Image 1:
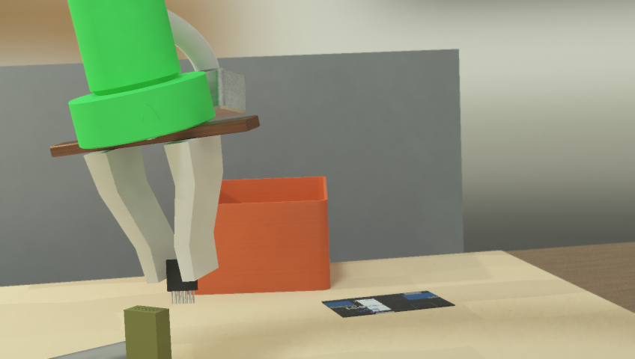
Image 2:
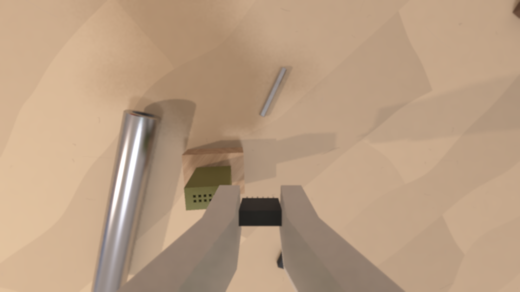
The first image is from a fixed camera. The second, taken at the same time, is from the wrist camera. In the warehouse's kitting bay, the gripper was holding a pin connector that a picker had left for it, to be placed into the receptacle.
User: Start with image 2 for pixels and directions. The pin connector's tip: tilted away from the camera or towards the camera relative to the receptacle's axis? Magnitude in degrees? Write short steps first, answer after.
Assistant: If it were straight, the pin connector would be seen about 26° from end-on
It's seen about 17° from end-on
Its rear end leans 26 - 17 = 9° towards the camera, so its tip points away from the camera
Answer: away, 9°
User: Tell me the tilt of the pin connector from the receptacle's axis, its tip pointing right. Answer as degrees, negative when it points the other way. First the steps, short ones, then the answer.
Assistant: Tip at [260, 199]
20 mm back along its center line: [260, 214]
If it were straight, that would be at [266, 222]
The difference has a component of 6.0 px left
At about 2.52 px/mm, that's 6.0 / 2.52 = 2.4 mm
Its rear end leans asin(2.4 / 20) = 7° that way, so its tip points right
Answer: 7
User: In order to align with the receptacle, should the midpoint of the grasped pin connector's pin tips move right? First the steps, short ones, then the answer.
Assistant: Tip at [260, 199], receptacle at [207, 198]
Gap along the axis ≈ 5.3 mm
Pushed straight in, it lands at [259, 195]
Its miss has a component of 51.2 px right
Scale that way ≈ 2.0 px/mm
Offset = 51.2 / 2.0 = 25.6 mm
Answer: no
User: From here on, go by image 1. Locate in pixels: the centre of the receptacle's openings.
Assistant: [146, 309]
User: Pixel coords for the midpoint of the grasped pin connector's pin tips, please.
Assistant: [182, 303]
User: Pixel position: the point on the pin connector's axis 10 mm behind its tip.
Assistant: [182, 284]
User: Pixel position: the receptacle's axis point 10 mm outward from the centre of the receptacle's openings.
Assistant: [145, 291]
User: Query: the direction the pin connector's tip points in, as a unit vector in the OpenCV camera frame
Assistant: [0.05, 1.00, -0.08]
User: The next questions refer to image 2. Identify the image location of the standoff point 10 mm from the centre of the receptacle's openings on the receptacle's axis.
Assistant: [205, 207]
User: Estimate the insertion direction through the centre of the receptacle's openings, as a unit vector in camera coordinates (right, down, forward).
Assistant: [-0.11, -0.20, 0.97]
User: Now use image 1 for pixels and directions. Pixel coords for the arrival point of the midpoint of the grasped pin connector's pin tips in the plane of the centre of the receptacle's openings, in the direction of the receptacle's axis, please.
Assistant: [183, 313]
